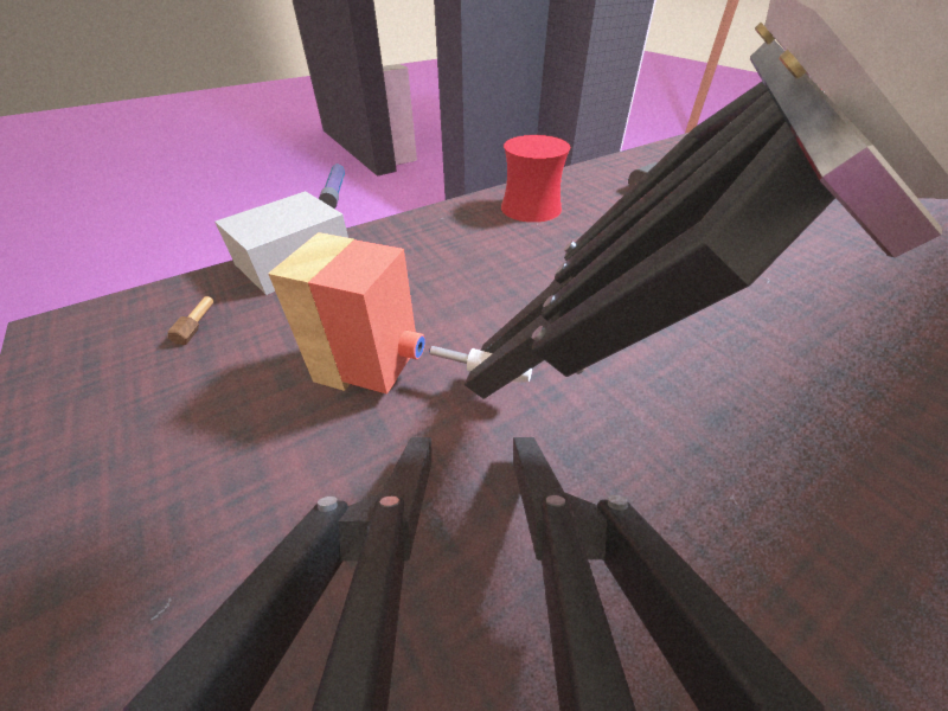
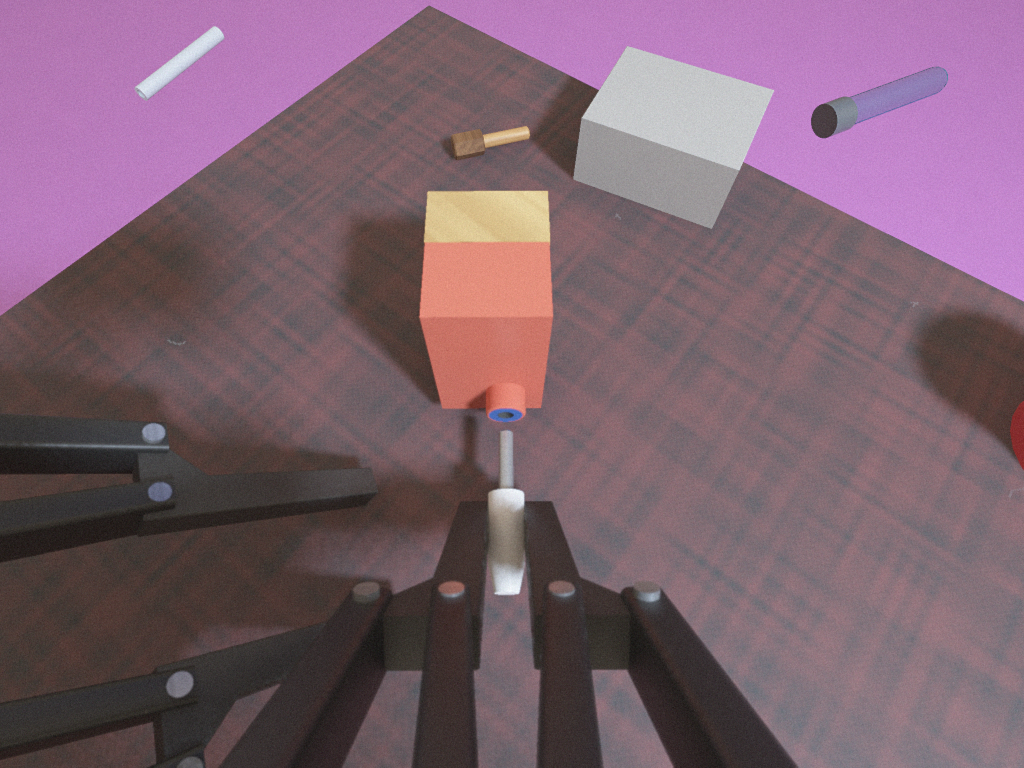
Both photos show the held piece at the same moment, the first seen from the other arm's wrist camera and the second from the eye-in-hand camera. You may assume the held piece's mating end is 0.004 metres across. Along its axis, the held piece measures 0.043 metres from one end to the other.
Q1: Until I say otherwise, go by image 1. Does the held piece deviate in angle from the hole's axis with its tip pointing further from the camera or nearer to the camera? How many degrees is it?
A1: 0°
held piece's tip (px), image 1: [430, 350]
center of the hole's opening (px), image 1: [420, 347]
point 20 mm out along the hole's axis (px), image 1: [464, 357]
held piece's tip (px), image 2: [505, 431]
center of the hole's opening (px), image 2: [505, 415]
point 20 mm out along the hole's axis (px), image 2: [505, 483]
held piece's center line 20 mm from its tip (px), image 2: [506, 501]
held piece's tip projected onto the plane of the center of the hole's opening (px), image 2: [505, 415]
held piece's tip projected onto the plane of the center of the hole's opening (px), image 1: [420, 347]
